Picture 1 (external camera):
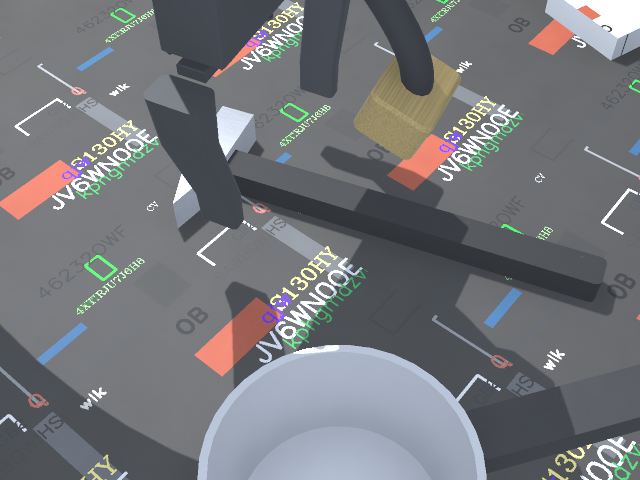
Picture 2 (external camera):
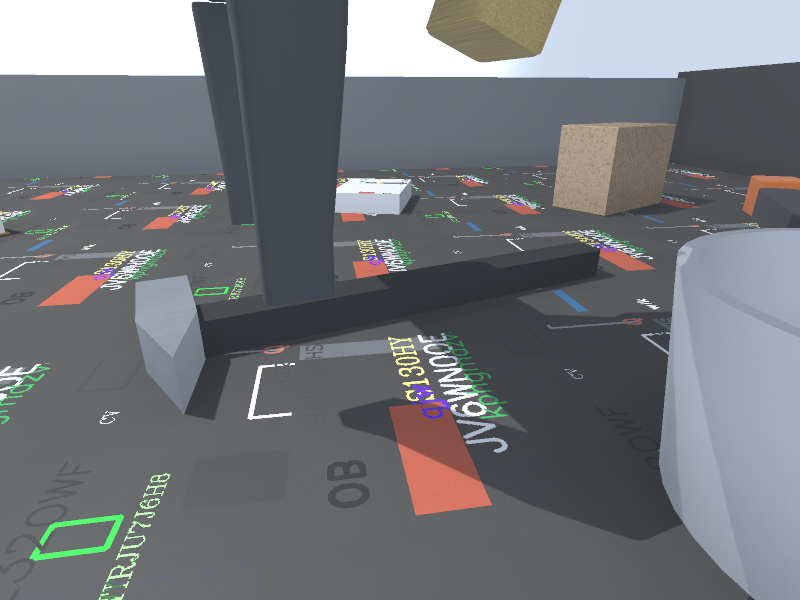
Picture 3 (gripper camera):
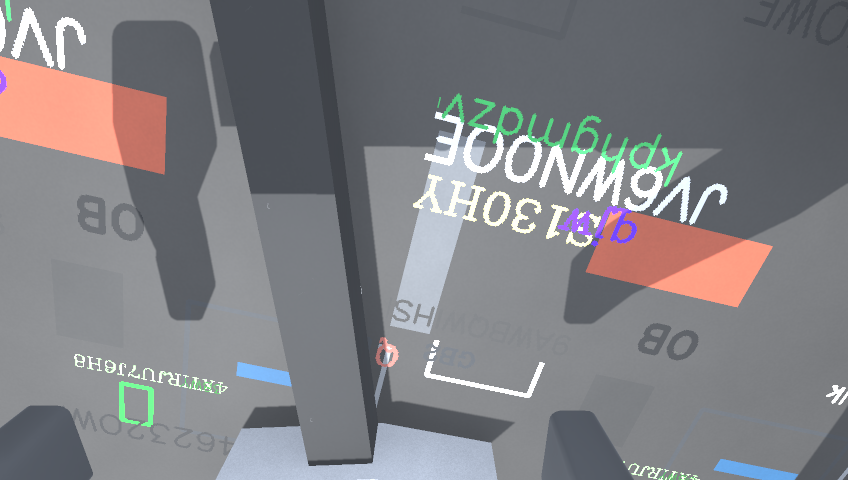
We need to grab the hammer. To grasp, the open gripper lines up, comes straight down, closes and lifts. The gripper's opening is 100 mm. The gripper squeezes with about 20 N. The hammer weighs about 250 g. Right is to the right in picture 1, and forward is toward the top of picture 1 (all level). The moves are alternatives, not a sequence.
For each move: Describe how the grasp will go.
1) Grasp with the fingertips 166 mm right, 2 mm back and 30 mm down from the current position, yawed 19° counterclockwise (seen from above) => A finger hits the hammer on the way in.
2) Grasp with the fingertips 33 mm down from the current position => It's held firmly, and lifts cleanly.
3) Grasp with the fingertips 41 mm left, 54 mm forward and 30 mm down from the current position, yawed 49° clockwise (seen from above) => It slips out as the fingers close.
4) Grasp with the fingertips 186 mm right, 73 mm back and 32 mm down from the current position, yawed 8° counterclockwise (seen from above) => A finger hits the pan on the way in.
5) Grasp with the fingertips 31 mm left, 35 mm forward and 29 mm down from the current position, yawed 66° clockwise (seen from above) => It's held firmly, and lifts cleanly.
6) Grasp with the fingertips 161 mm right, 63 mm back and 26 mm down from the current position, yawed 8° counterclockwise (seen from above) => It swings in the fingers, since they grip too far from its center of mass.
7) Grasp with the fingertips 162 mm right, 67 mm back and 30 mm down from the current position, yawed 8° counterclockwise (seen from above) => It swings in the fingers, since they grip too far from its center of mass.
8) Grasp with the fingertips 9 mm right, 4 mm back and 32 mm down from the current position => It's held firmly, and lifts cleanly.
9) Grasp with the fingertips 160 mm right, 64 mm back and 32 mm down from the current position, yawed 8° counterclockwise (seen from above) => It swings in the fingers, since they grip too far from its center of mass.
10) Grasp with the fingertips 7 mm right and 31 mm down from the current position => It's held firmly, and lifts cleanly.
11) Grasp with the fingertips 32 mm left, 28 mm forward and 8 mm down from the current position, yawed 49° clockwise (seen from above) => The fingers miss it, and close on air.
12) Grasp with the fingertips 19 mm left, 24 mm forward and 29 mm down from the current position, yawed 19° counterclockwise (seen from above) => It's held firmly, and lifts cleanly.
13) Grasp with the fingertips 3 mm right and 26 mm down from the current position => It's held firmly, and lifts cleanly.
